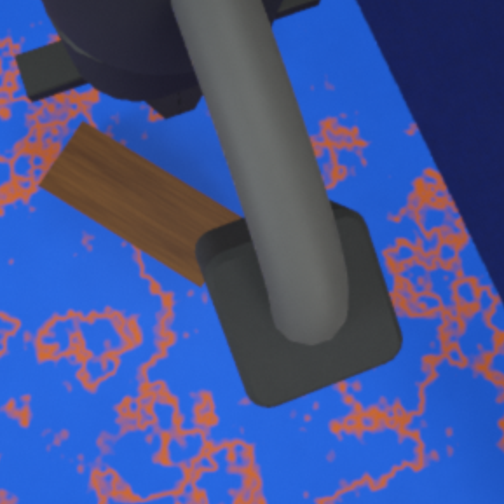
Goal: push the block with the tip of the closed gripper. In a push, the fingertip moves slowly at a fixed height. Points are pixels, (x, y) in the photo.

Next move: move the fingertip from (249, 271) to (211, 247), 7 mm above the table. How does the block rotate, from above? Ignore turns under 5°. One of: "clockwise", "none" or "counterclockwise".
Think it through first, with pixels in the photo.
In the photo, it goes mostly left.
The center of mass is at (142, 205).
The push's line passes through the center of mass.
Pushing left, through the center of mass, slides it with almost no turn.
Answer: none
